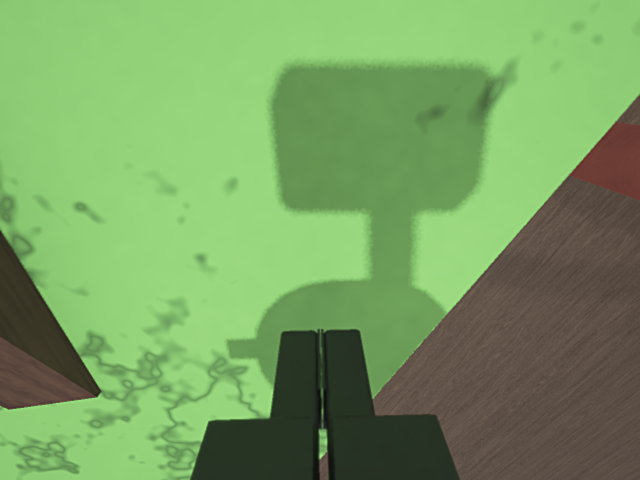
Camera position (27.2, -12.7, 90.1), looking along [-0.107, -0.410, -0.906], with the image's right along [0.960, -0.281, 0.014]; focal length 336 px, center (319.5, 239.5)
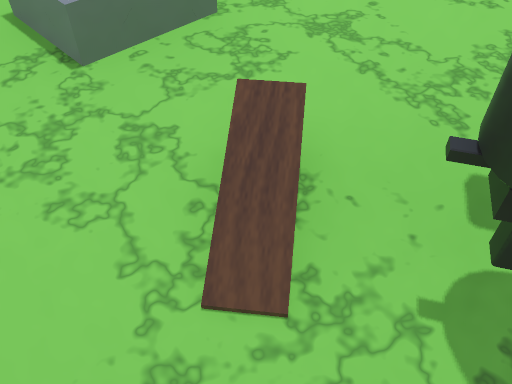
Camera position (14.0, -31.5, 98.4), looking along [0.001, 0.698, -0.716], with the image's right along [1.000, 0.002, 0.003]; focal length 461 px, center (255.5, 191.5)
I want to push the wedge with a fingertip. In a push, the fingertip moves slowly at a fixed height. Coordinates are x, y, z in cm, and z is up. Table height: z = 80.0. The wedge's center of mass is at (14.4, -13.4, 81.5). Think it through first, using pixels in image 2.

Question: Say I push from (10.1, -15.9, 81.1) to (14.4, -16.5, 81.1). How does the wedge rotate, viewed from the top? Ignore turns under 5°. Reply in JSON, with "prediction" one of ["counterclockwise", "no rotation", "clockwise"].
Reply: Center of mass: (263, 170)
Path: (178, 208) to (263, 218)
Looking along the push, its line passes 3.0 cm right of the center of mass.
Pushing on the right turns it counterclockwise.
Answer: {"prediction": "counterclockwise"}
